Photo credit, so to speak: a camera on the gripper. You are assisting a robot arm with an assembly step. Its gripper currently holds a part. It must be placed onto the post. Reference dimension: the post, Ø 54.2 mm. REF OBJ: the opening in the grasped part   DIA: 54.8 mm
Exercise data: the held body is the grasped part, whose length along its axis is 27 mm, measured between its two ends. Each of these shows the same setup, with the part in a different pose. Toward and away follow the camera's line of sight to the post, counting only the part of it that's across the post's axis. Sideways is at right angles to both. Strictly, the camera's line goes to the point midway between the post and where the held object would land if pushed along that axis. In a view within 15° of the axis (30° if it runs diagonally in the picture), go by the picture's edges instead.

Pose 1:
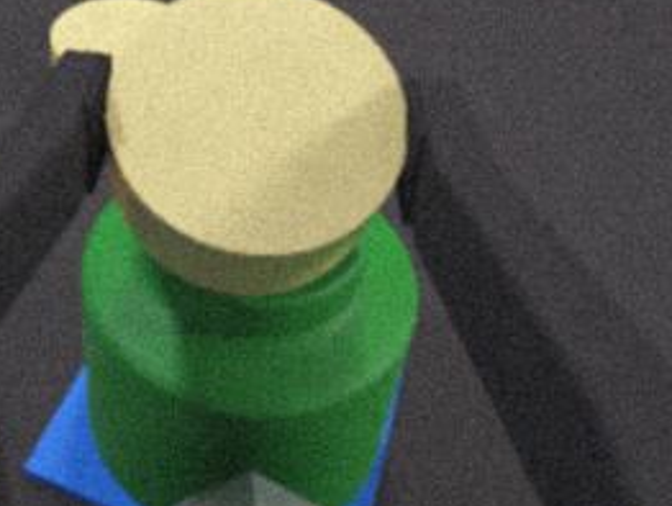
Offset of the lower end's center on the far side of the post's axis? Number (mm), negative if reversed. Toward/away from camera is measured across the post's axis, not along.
-3.2
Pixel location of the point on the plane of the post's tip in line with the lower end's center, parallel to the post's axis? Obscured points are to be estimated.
[236, 218]

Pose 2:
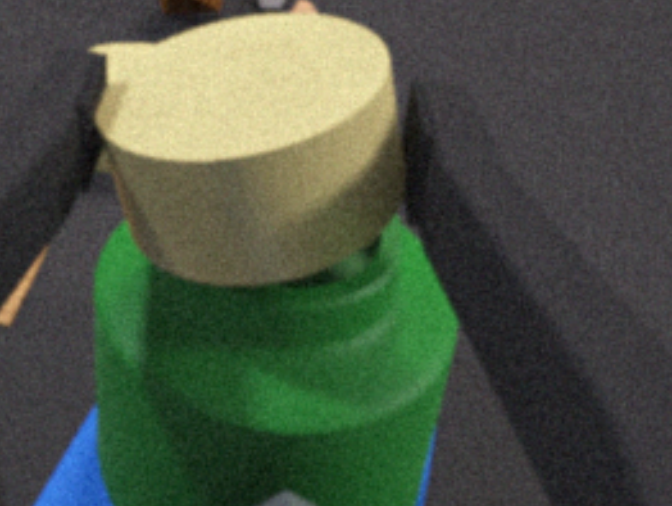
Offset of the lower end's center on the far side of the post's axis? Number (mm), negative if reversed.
-5.4
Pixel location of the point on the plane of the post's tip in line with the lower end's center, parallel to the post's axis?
[259, 230]

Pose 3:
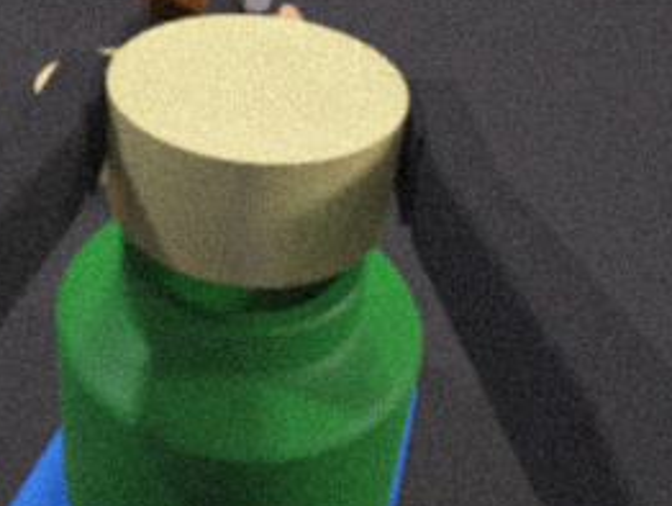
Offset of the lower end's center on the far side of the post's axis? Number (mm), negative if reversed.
0.0
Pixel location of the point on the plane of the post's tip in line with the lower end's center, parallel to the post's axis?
[242, 238]

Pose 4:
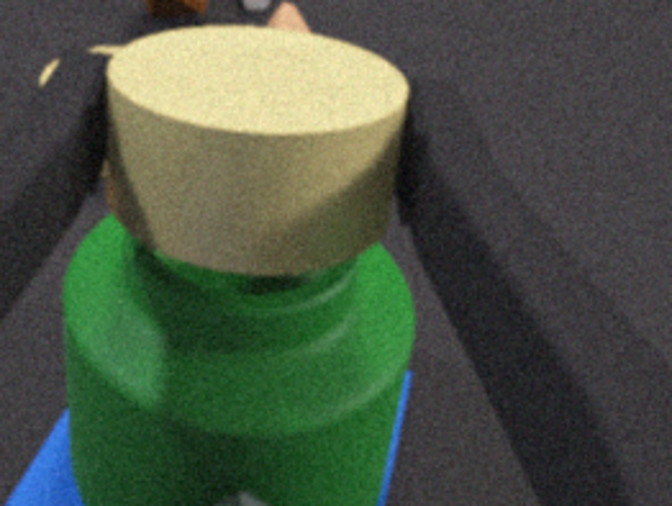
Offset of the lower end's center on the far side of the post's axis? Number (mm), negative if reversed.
-10.1
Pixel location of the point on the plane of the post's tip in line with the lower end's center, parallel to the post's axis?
[241, 254]

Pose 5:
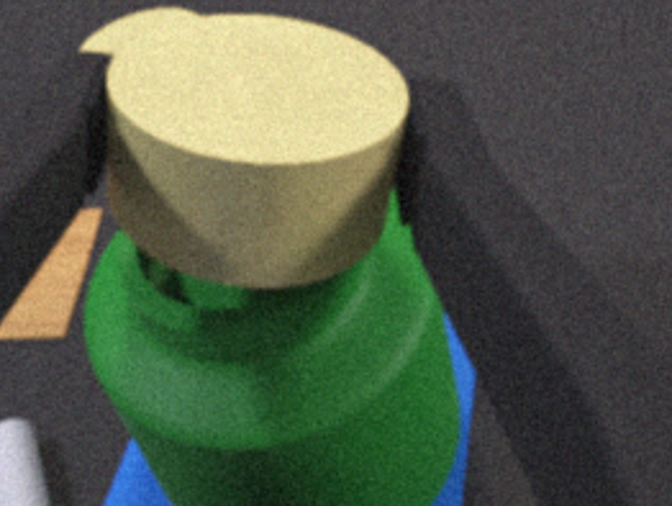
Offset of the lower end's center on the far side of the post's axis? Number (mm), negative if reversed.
-2.1
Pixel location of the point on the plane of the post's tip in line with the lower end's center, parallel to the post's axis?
[257, 222]

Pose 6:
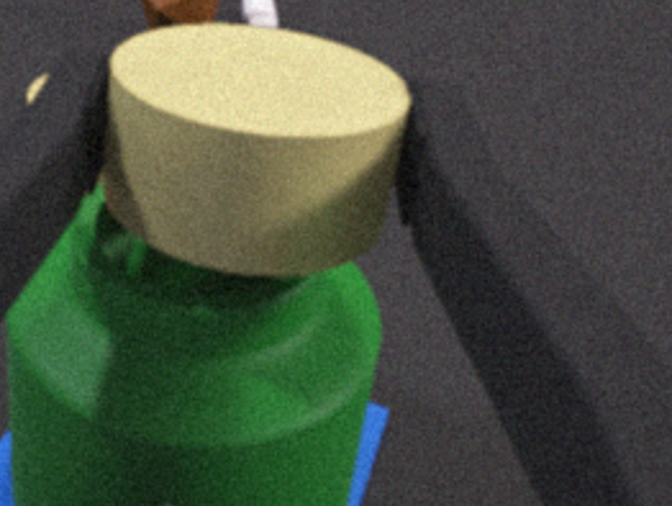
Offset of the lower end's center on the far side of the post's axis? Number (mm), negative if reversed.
-0.3
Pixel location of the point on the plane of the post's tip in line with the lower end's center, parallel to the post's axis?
[238, 230]

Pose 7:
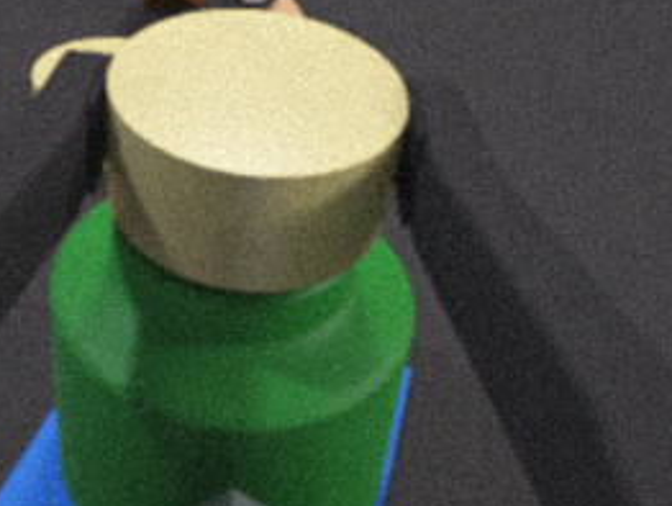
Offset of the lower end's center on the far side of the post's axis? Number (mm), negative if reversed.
-2.0
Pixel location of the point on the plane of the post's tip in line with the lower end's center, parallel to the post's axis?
[242, 220]

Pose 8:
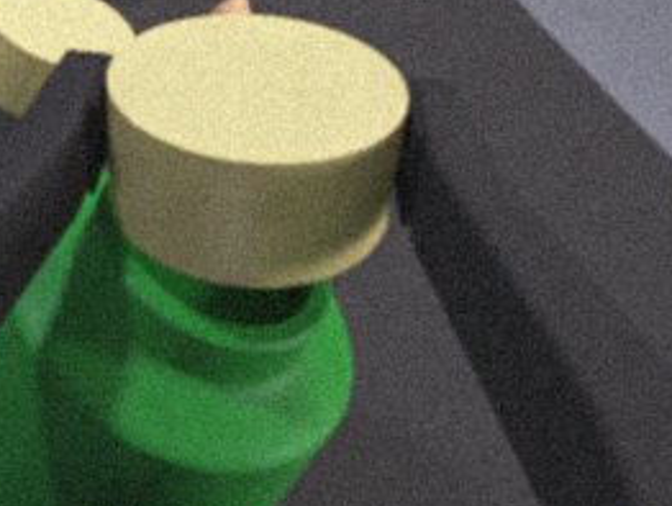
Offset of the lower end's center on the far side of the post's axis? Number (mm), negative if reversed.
4.0
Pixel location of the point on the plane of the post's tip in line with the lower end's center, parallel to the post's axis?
[224, 229]
